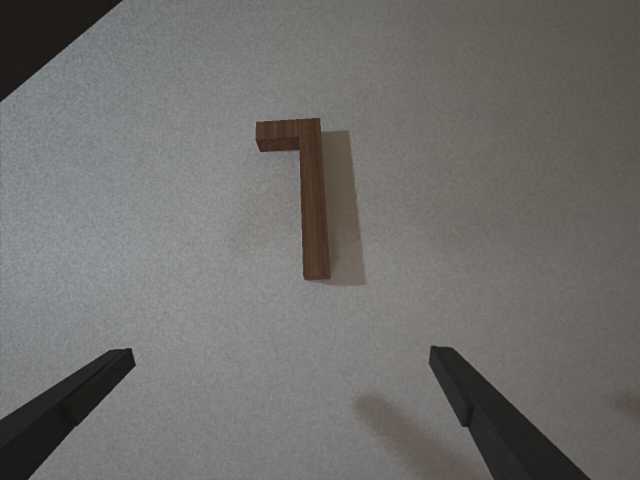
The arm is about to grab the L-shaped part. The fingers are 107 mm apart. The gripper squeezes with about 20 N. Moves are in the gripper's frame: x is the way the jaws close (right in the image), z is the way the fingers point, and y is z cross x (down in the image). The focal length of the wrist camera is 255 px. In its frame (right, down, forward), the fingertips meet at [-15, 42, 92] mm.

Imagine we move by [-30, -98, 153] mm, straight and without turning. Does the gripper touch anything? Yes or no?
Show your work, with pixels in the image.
Path of the gripper's tip: [279, 355] to [267, 128]
Height above the table: 58 mm to -11 mm
After 150 mm, a finger hits the table at [196, 155].
Answer: Yes
